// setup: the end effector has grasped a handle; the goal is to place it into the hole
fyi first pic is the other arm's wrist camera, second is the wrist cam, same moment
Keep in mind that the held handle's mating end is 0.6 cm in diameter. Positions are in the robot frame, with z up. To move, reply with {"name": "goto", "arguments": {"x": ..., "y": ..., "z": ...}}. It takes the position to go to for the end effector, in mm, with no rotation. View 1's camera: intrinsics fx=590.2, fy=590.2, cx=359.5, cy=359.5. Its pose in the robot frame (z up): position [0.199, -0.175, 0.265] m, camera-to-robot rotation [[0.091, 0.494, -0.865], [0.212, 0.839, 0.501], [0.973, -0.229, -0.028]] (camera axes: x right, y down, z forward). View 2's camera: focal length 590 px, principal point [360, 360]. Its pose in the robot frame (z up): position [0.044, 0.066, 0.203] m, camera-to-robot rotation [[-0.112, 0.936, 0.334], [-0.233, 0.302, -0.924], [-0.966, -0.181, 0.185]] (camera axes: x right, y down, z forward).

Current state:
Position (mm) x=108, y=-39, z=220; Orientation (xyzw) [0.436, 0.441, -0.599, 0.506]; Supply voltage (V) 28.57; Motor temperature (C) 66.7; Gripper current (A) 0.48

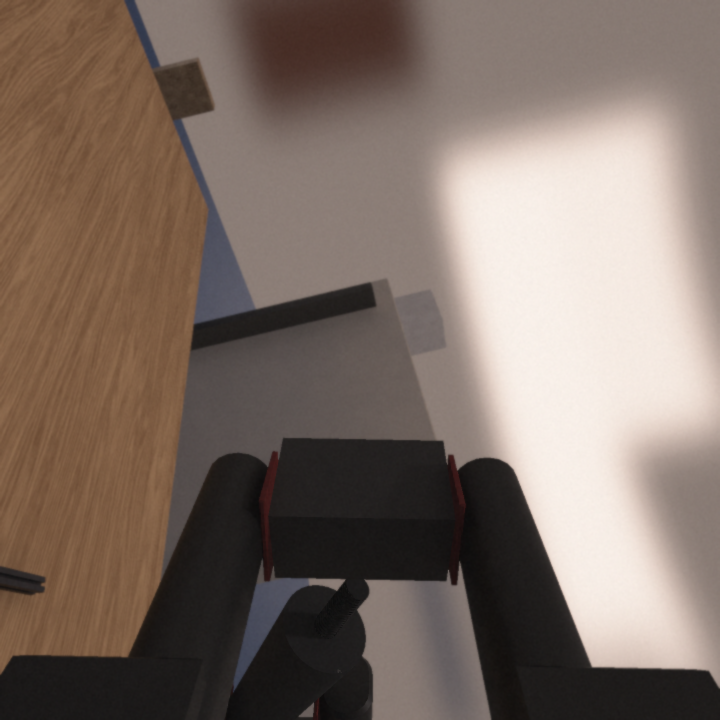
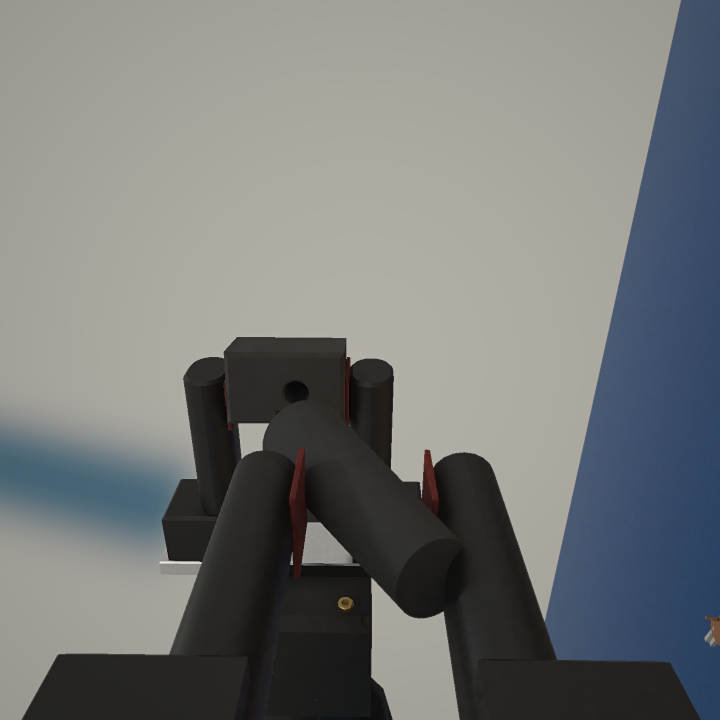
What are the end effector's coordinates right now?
x=108, y=-39, z=220

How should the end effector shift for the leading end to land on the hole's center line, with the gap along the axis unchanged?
{"name": "goto", "arguments": {"x": 104, "y": -40, "z": 218}}

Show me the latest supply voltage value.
28.57 V
